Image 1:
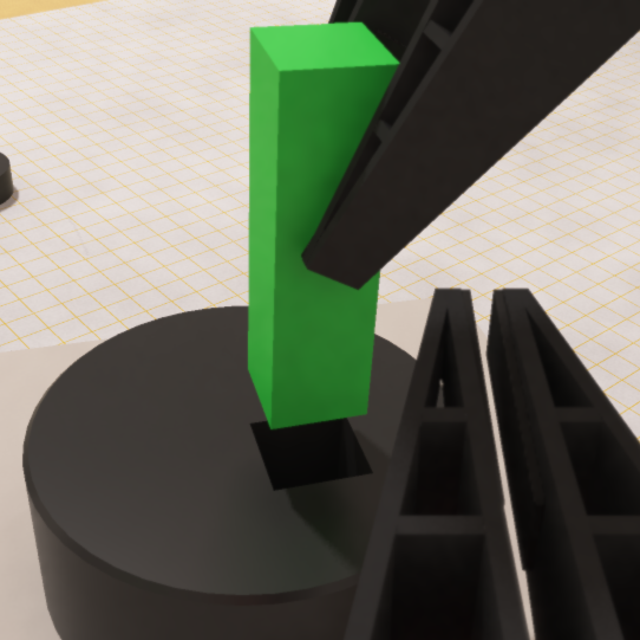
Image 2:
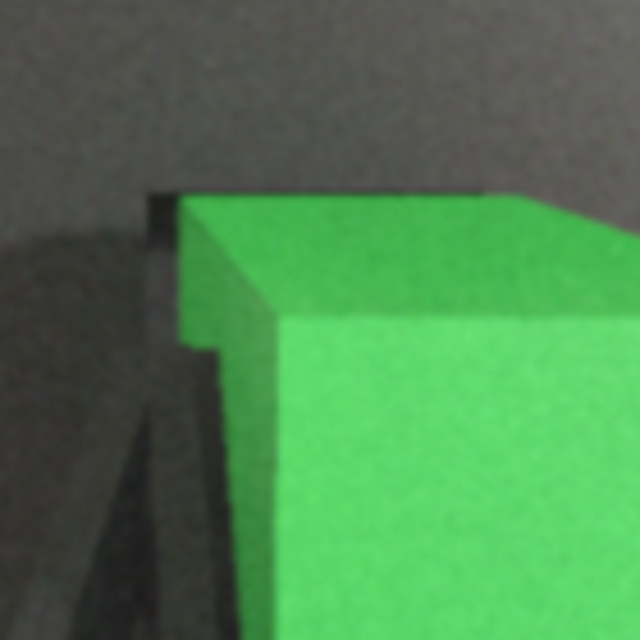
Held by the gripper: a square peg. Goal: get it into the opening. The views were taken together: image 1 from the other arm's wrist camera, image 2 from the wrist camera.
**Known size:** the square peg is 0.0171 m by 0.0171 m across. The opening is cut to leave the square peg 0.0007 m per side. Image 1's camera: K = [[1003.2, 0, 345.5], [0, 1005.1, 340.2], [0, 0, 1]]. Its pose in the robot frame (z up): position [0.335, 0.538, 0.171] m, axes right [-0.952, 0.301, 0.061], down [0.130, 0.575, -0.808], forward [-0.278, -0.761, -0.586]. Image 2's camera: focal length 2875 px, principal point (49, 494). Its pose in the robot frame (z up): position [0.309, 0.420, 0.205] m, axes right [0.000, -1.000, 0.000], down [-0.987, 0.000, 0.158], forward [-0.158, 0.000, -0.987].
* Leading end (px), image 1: (306, 391)
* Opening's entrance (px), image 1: (310, 447)
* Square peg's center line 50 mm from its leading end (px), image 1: (318, 129)
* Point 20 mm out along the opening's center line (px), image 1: (314, 361)
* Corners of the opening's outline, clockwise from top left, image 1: (249, 423), (342, 408), (373, 473), (273, 490)
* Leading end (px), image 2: (348, 365)
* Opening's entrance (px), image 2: (313, 358)
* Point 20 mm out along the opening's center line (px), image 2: (350, 404)
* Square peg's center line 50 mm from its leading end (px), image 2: (499, 532)
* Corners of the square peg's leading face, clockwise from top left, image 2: (181, 196), (520, 196), (511, 530), (179, 530)
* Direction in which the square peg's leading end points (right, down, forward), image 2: [0.00, -0.16, 0.99]
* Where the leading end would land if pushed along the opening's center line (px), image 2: (323, 338)
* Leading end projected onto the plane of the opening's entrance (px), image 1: (303, 446)
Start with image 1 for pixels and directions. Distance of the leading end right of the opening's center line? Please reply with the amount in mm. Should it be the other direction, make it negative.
-1.2
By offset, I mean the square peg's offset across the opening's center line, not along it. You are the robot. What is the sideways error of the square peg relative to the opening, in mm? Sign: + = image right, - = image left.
-1.2 mm
